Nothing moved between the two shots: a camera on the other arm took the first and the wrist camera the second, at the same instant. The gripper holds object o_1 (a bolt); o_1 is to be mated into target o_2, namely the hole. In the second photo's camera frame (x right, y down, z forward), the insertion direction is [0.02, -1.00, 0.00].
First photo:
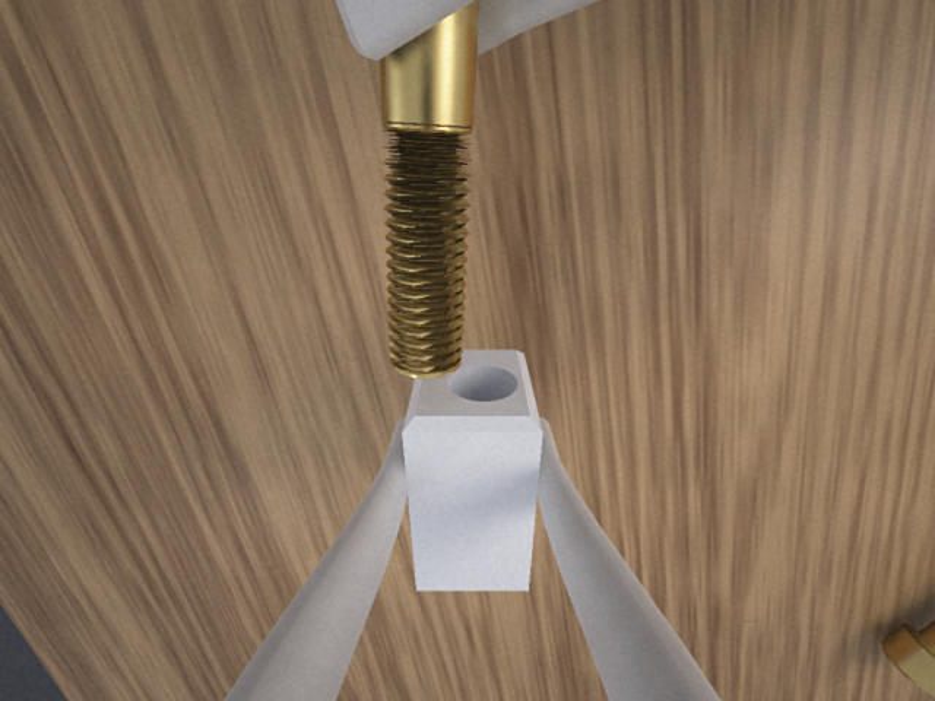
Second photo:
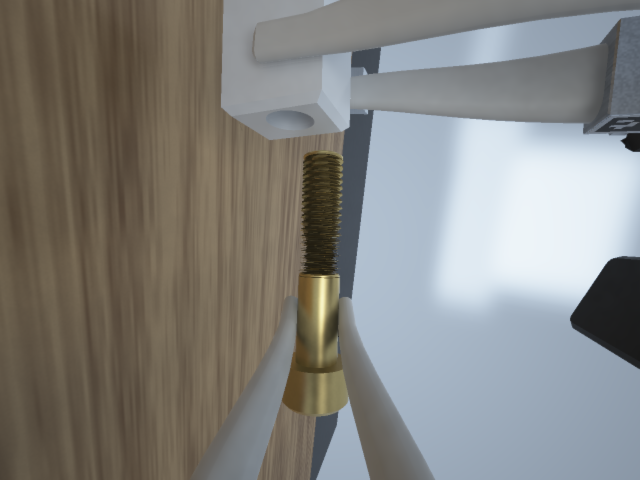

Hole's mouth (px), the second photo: [290, 121]
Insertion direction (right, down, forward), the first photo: [0.00, 0.89, 0.45]
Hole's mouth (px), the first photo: [483, 382]
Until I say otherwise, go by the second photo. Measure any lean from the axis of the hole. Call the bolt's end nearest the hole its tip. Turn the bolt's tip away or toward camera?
toward
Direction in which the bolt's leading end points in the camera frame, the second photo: [0.03, -1.00, 0.06]
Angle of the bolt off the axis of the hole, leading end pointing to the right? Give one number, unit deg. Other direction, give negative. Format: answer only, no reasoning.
1
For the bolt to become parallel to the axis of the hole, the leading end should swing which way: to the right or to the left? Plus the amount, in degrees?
1° left
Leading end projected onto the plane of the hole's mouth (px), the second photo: [323, 131]
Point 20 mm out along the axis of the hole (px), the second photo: [289, 177]
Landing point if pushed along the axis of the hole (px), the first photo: [428, 400]
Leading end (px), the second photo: [323, 156]
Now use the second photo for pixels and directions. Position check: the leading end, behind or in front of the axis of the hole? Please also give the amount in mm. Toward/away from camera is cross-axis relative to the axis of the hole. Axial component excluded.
8 mm behind
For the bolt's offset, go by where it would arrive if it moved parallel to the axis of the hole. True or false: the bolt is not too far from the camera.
False
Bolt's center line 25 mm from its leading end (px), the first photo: [427, 247]
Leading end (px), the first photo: [426, 361]
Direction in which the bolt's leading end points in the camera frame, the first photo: [-0.06, 0.89, 0.46]
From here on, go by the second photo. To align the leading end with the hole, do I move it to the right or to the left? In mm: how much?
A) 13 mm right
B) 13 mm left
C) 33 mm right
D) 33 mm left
B
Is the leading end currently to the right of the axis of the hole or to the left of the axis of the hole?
Right
